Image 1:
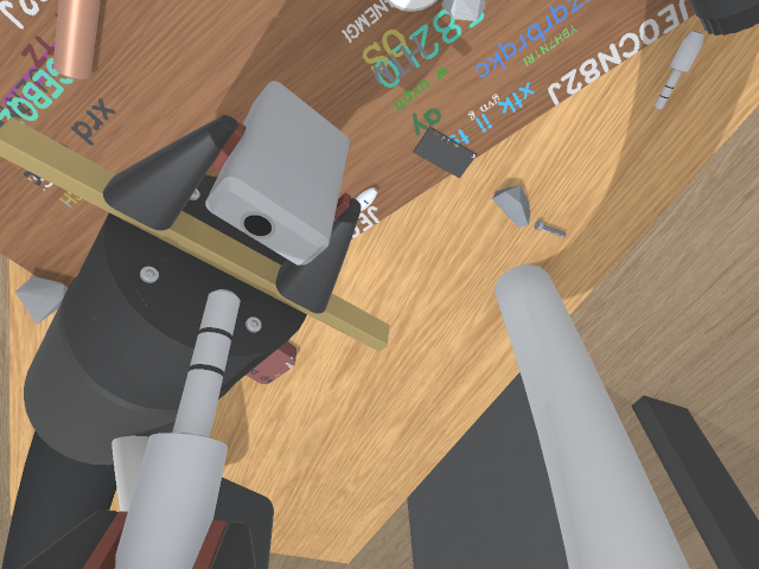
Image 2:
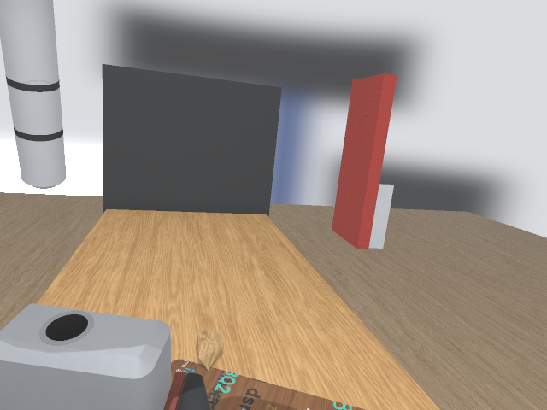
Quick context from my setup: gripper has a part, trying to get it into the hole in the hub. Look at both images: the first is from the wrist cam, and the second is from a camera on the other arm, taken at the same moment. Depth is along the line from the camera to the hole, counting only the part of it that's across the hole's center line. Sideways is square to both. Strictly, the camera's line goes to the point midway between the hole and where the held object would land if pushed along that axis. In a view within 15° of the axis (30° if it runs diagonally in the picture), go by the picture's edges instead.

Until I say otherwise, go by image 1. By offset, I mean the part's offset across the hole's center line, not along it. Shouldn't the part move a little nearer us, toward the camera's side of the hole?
No
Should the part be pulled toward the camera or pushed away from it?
pushed
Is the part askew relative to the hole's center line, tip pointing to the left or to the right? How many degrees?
6 degrees left
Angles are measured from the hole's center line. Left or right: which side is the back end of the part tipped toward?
Right
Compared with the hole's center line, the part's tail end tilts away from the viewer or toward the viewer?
Away
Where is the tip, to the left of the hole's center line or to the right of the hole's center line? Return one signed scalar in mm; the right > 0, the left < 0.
-2
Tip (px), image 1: [225, 294]
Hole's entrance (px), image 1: [257, 225]
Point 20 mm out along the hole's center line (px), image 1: [236, 284]
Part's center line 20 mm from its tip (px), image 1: [202, 388]
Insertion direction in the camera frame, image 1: [0.07, -0.74, 0.67]
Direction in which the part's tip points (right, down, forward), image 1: [0.06, -0.86, 0.51]
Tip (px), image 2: [45, 181]
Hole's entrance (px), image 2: [67, 327]
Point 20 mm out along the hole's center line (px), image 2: [52, 233]
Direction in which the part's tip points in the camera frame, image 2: [-0.23, 0.82, 0.53]
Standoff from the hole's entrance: 27 mm
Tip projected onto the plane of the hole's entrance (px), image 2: [65, 310]
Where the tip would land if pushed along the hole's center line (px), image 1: [256, 210]
